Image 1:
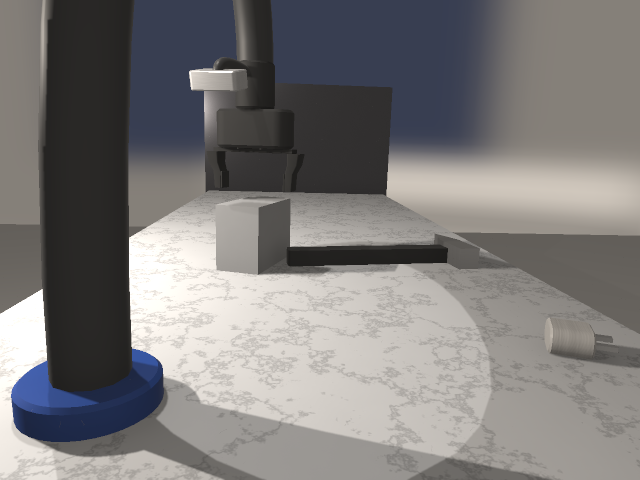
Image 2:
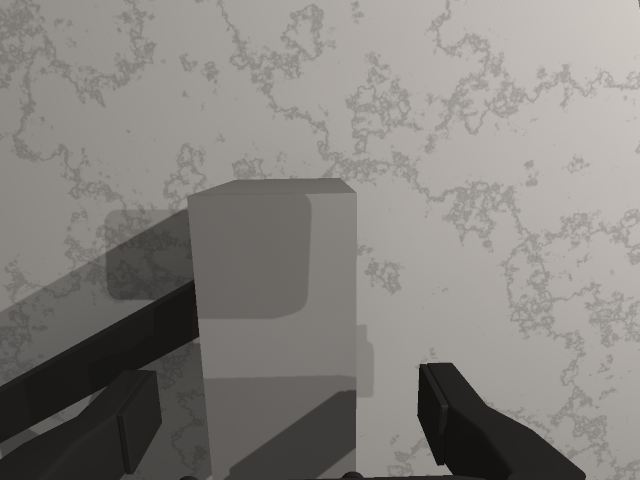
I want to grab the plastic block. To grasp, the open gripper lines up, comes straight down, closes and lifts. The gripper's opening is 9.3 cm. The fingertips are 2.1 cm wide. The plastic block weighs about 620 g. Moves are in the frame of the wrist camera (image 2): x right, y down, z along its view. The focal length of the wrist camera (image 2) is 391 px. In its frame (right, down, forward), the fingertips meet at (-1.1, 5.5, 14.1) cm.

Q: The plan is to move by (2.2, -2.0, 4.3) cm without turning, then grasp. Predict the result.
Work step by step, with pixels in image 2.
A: Open fingertips: (244, 316) and (442, 312)
Their height above the table: 6.1 cm
Way in: a finger hits the plastic block at (233, 369).
Answer: A finger hits the plastic block on the way in.

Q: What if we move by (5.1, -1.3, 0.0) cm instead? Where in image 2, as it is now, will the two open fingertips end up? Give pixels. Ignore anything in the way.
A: (301, 360) and (558, 354)

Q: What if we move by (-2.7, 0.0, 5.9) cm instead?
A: (154, 349) and (336, 345)

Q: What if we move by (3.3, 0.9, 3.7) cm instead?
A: (266, 383) and (469, 378)
